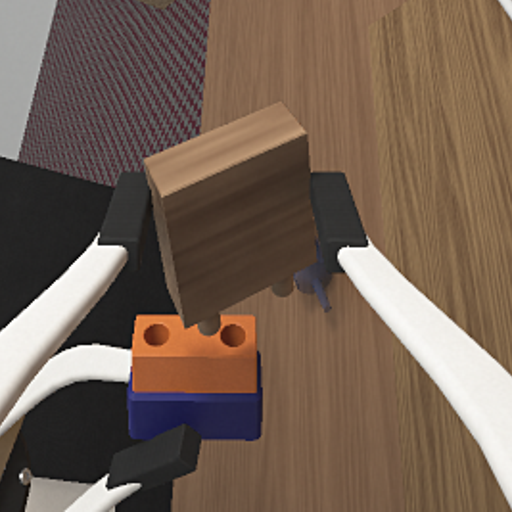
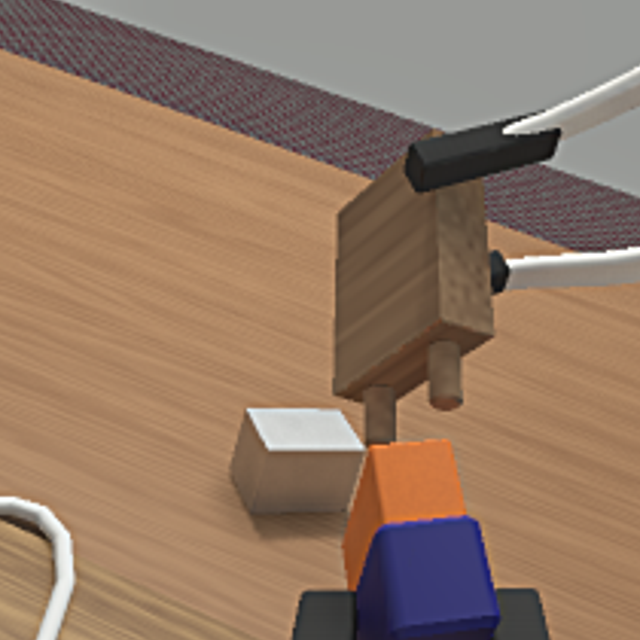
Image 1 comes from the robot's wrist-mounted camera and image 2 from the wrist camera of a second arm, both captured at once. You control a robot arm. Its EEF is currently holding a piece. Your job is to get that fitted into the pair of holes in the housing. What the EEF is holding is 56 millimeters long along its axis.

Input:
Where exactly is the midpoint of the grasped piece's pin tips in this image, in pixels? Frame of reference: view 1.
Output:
(246, 306)

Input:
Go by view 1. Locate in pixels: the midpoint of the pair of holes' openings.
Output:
(195, 334)

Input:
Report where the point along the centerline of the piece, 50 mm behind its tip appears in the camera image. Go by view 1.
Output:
(228, 163)

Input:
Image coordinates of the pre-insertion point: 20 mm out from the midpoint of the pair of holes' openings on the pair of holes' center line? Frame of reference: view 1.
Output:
(193, 275)

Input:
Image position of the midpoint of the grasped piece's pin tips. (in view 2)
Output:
(412, 426)

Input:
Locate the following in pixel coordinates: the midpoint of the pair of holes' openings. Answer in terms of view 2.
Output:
(393, 494)

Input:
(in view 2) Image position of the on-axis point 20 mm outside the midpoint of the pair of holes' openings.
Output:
(373, 385)

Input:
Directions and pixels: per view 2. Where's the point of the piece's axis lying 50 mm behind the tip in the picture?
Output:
(407, 202)

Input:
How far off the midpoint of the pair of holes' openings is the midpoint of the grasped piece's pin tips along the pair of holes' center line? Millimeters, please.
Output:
19 mm

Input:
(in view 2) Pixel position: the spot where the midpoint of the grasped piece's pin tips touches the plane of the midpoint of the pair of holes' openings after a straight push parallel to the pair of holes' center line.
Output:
(432, 527)

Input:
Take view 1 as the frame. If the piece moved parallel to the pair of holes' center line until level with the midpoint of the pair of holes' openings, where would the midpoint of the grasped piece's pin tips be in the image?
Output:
(246, 365)

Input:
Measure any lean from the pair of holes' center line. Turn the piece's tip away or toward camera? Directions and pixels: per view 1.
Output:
toward

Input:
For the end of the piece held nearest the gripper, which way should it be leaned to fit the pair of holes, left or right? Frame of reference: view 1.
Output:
right

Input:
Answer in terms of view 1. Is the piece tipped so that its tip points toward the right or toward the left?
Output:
Its tip points toward the right.

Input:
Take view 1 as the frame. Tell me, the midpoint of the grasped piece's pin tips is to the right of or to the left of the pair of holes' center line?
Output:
Right

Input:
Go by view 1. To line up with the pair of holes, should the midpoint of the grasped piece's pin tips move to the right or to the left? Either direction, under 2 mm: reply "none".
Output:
Left

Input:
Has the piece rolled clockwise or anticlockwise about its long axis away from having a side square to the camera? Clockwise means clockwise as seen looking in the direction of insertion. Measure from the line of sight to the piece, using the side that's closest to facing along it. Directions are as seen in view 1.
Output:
Anticlockwise

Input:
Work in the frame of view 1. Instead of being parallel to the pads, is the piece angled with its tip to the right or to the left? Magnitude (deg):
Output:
Right, 5 degrees

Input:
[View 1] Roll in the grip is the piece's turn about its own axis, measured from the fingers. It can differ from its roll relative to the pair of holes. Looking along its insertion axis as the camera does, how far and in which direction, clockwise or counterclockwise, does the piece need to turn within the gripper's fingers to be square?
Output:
It needs to turn 25° clockwise in the fingers.

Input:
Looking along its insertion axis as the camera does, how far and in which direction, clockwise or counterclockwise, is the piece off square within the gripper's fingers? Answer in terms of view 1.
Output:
It's 25° counterclockwise off square in the fingers.

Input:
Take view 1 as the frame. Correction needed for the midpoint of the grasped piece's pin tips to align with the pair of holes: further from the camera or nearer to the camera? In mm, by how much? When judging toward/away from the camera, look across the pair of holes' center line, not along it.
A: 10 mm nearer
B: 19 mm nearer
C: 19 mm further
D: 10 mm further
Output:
D

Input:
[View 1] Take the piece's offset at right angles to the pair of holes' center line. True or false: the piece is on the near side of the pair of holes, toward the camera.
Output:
True

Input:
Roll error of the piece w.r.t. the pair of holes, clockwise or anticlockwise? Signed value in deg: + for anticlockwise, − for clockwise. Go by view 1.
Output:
25

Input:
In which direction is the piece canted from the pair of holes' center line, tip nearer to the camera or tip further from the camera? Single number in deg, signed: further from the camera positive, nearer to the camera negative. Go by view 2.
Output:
3

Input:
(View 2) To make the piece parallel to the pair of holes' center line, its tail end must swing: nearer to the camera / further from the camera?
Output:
Further
